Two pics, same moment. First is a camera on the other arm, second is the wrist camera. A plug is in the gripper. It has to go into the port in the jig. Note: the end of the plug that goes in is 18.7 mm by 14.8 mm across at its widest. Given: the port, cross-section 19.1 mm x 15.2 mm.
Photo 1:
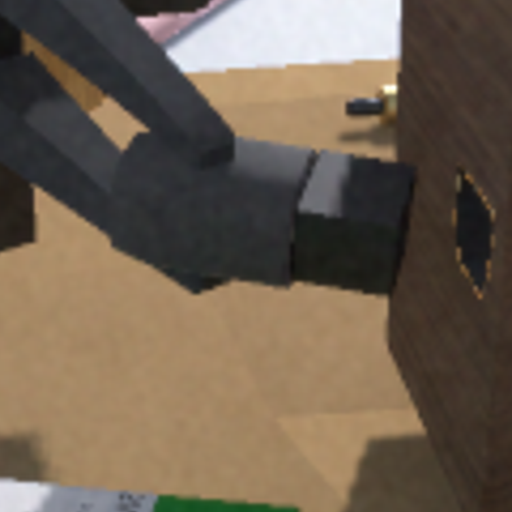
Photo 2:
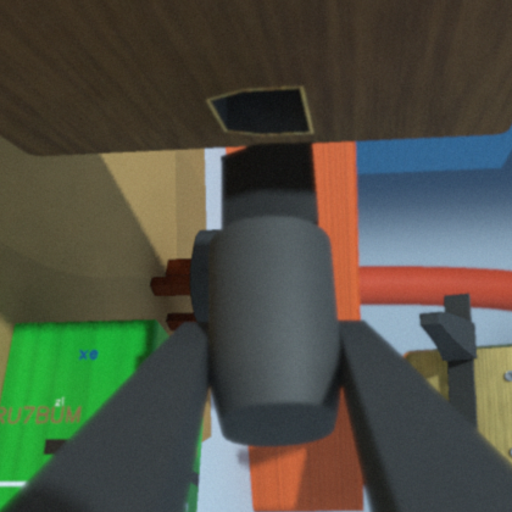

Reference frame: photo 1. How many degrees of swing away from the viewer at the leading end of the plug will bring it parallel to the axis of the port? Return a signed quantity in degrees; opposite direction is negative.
17
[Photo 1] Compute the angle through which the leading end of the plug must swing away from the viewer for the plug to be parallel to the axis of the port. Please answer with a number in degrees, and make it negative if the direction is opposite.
17
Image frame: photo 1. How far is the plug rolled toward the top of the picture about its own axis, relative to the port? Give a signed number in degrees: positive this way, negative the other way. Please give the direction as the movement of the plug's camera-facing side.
-8
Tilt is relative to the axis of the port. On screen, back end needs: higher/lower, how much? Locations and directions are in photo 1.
Lower, 13°
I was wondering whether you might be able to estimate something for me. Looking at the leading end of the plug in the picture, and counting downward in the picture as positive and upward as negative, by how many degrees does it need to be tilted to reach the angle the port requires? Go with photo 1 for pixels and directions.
-13°
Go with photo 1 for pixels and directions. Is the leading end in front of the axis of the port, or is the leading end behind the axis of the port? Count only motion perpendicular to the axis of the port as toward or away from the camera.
in front
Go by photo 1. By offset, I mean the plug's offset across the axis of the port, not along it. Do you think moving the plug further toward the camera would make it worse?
Yes
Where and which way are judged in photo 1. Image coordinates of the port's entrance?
(472, 233)
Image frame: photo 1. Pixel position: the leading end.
(403, 235)
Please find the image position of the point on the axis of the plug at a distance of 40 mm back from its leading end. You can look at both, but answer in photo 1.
(154, 194)
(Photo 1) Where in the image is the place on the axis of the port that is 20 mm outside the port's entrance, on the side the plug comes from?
(347, 240)
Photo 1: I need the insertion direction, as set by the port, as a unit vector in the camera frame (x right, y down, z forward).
[0.98, -0.08, 0.16]
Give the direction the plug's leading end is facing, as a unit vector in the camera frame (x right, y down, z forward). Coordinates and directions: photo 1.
[0.98, 0.18, -0.11]
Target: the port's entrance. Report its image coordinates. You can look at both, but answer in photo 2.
(262, 113)
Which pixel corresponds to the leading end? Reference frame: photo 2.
(267, 179)
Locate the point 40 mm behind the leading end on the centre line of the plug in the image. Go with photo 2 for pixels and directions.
(277, 397)
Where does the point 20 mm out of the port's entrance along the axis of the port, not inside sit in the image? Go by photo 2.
(263, 228)
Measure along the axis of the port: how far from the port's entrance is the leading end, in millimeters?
11.3 mm
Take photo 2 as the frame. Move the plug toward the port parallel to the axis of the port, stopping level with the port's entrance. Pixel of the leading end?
(266, 115)
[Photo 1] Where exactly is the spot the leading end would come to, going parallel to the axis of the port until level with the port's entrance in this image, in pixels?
(474, 231)
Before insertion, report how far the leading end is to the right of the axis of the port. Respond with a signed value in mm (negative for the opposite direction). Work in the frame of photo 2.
0.7
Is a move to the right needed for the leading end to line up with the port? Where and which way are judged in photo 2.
no
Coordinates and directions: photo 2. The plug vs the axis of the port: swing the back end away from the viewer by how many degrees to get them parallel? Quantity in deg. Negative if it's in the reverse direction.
22
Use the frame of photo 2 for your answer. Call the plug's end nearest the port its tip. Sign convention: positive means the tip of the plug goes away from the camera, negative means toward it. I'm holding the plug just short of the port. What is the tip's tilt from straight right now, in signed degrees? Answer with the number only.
22
